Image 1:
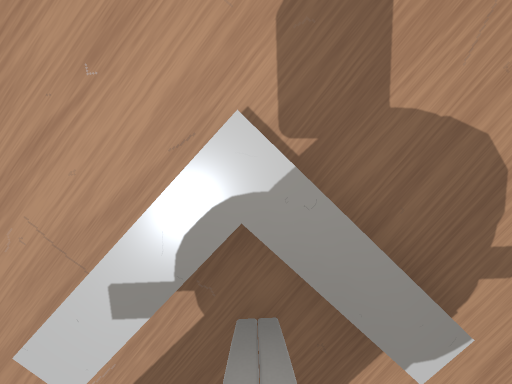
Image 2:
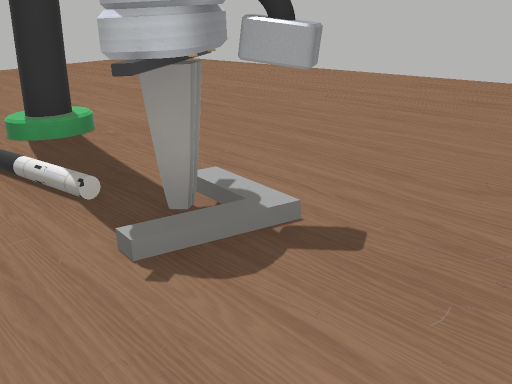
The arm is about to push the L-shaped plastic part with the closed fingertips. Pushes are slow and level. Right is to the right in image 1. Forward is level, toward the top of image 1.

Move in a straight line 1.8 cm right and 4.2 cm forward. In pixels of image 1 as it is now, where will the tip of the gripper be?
[316, 211]

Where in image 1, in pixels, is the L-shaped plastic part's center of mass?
[243, 267]

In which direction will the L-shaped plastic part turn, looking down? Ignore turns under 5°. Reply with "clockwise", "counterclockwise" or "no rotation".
counterclockwise
